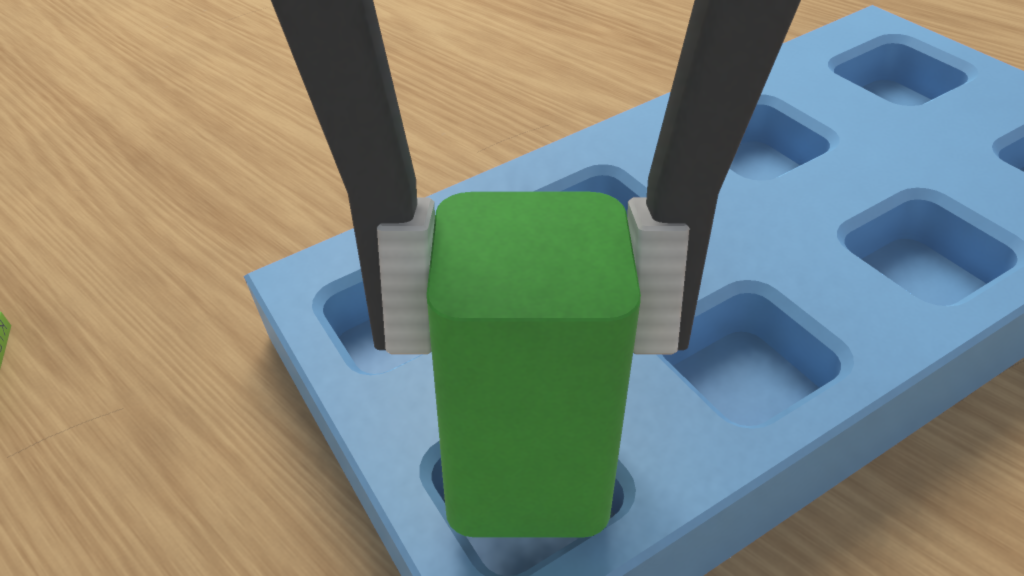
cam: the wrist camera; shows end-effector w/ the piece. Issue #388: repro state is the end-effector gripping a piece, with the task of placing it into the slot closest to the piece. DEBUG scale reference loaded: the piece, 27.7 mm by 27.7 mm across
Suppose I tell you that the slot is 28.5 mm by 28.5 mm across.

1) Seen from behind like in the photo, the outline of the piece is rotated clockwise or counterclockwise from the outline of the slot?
clockwise

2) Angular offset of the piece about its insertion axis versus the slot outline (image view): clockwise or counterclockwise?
clockwise

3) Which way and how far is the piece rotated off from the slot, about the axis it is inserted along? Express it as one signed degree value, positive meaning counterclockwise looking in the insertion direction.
-31°

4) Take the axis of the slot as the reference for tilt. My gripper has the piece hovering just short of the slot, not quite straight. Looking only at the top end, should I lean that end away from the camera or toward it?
Toward the camera.

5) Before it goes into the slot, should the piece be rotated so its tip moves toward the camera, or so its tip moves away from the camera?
It should be rotated so its tip moves away from the camera.

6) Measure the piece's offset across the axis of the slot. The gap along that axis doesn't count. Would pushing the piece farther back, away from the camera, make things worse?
No

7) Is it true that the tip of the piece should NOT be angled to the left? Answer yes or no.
yes

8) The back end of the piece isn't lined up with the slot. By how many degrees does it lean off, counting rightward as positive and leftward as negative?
+5°
